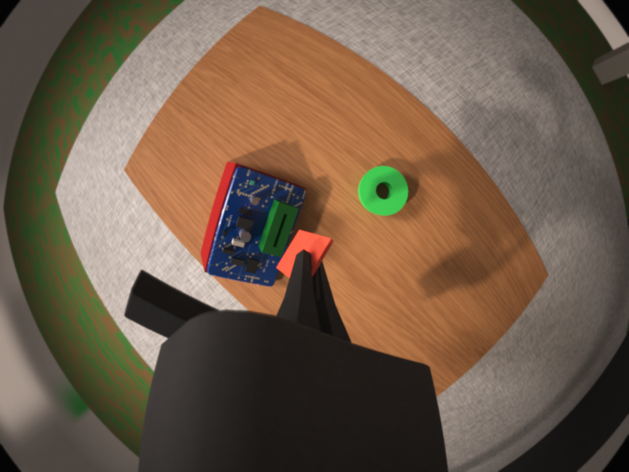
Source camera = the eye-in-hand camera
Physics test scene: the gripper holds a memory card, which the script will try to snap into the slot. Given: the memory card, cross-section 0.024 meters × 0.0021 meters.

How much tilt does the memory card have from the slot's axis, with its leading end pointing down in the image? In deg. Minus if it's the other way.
8
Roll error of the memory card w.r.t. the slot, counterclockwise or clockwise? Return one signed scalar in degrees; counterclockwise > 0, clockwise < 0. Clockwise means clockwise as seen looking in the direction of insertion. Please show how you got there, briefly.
Across its leading end, its midline runs from [277, 268] to [300, 230]
Matched to the slot, that would run from [283, 270] to [295, 228]
So it's rolled about 17° clockwise
Answer: -17
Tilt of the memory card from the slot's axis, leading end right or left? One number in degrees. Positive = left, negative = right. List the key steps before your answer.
Leading end at [289, 249]
30 mm back along its center line: [315, 262]
If it were straight, that would be at [310, 273]
The difference has a component of 6.2 px right
At about 2.18 px/mm, that's 6.2 / 2.18 = 2.8 mm
Its back end leans asin(2.8 / 30) = 5° that way, so its leading end points left
Answer: 5
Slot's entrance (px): [280, 230]
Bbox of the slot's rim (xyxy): [273, 213, 287, 247]
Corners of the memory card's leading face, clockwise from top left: [299, 229], [302, 231], [279, 269], [276, 267]
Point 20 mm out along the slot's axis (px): [288, 239]
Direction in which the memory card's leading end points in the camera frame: [-0.47, -0.14, 0.87]
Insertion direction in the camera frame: [-0.39, -0.29, 0.88]
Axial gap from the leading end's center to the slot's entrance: 36.3 mm
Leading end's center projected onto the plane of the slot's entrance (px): [273, 231]
